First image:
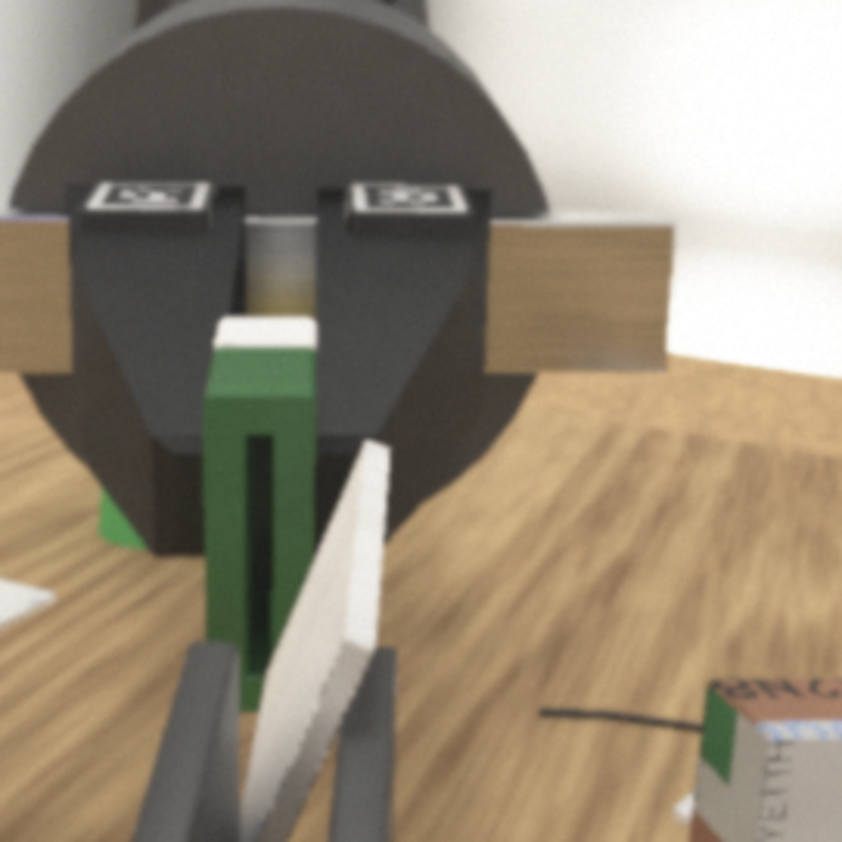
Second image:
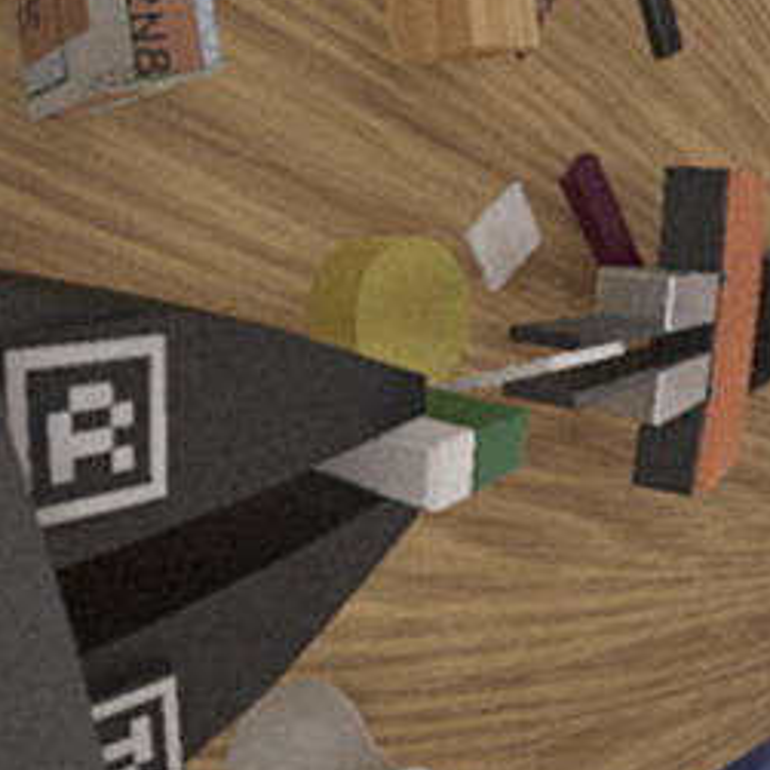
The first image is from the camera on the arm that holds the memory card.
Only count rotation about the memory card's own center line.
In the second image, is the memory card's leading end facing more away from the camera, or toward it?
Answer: toward

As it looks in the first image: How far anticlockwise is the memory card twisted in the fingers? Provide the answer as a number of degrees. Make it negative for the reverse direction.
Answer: -20.9

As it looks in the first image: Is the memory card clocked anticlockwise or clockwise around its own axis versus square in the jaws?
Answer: clockwise

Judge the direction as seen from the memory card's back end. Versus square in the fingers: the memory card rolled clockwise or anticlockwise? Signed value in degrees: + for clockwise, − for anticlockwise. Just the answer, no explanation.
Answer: 20.9

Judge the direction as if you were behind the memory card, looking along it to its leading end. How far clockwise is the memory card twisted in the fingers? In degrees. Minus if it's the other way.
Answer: 20.9
